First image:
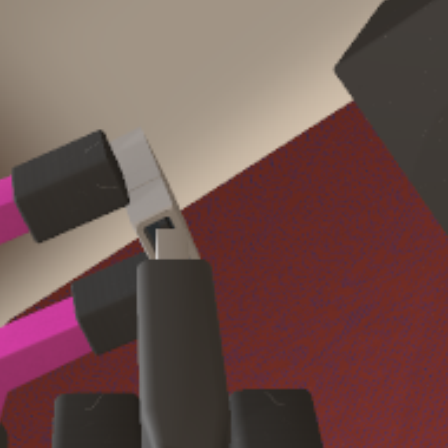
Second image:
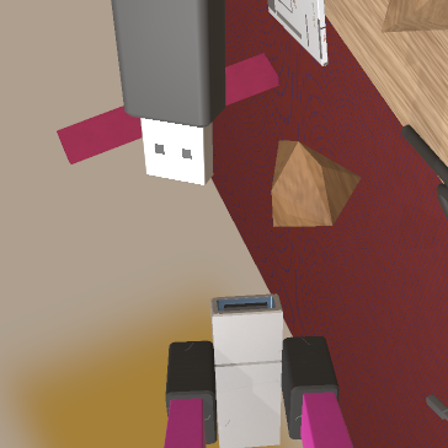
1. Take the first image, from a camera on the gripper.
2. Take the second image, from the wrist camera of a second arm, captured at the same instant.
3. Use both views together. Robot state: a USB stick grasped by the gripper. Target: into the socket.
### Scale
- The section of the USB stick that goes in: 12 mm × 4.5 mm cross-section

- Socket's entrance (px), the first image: (170,252)
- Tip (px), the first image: (170,265)
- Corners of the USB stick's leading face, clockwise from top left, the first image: (155,228), (186,227), (186,300), (155,300)
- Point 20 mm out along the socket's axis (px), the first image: (190,305)
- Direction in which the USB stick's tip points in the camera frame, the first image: [-0.07, -0.62, 0.78]
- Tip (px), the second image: (179,175)
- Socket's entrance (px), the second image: (246,303)
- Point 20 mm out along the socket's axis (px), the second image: (244,217)
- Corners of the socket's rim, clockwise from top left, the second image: (216,299), (273,296), (276,308), (218,311)
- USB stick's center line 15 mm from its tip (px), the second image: (174,94)
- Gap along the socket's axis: 2.87 cm
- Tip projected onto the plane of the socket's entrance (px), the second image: (190,305)
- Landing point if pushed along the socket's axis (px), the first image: (143,190)
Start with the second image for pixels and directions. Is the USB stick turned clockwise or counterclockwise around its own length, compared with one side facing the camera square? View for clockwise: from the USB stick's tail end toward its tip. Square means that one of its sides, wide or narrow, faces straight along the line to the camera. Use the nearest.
Clockwise
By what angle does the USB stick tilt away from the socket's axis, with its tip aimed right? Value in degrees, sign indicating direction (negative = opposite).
-1
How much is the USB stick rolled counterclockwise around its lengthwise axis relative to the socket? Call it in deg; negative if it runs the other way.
-24
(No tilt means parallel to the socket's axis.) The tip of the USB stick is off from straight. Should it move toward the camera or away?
toward
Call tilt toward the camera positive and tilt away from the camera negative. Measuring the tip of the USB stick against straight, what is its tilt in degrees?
-8°
